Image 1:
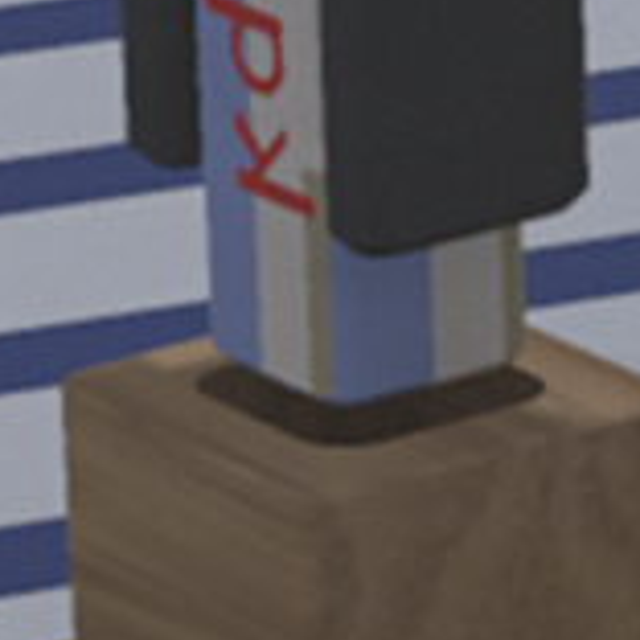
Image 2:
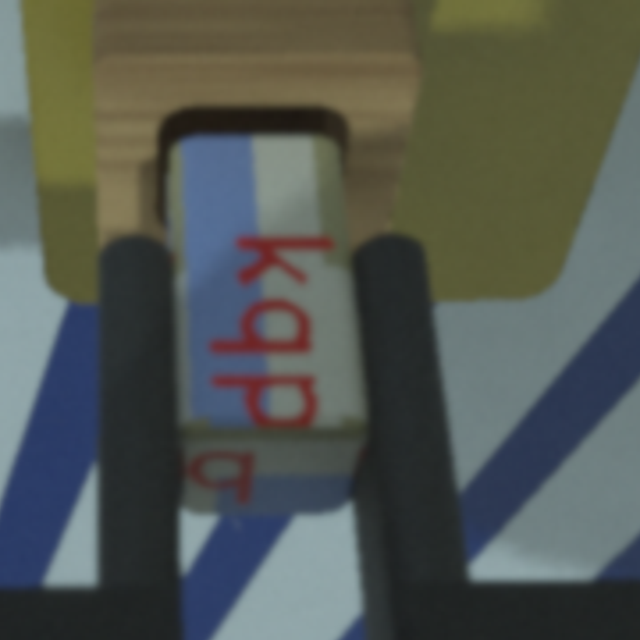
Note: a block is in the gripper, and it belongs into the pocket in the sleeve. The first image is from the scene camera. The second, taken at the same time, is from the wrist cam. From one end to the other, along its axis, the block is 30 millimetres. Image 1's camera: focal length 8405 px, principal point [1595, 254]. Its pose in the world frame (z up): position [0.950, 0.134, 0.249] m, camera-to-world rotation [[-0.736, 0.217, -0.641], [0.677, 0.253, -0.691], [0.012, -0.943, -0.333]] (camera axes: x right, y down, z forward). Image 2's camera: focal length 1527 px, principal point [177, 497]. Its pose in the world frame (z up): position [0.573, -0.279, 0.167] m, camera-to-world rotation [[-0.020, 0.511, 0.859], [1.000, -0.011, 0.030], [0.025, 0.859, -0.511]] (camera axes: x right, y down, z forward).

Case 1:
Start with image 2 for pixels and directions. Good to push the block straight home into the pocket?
Yes. It's lined up and straight, so slide it straight in.

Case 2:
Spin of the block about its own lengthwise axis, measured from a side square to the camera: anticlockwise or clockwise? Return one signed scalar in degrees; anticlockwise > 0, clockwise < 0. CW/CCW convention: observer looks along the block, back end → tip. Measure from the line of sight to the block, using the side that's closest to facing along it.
-6.0

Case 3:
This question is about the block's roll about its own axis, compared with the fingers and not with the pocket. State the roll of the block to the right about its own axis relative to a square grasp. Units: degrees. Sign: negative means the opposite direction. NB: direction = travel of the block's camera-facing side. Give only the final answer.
0.0

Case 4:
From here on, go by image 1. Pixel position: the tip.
[369, 354]

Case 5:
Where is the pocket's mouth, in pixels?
[370, 385]

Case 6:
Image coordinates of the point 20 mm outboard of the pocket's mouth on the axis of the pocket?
[358, 73]

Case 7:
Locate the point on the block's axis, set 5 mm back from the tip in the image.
[366, 276]

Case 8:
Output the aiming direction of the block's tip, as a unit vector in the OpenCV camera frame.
[-0.01, 0.94, 0.33]

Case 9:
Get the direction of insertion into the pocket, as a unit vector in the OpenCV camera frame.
[-0.01, 0.94, 0.33]

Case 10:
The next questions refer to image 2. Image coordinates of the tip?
[251, 190]

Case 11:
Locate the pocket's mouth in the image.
[249, 173]

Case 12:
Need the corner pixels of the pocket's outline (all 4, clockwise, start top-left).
[156, 105], [354, 104], [333, 235], [155, 236]

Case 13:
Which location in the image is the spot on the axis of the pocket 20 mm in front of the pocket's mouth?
[261, 350]

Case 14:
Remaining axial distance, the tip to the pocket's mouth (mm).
2 mm

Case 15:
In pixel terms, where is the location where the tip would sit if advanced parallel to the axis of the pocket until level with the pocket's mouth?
[249, 173]

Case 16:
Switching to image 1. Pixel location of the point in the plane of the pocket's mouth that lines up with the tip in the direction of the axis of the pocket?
[370, 385]
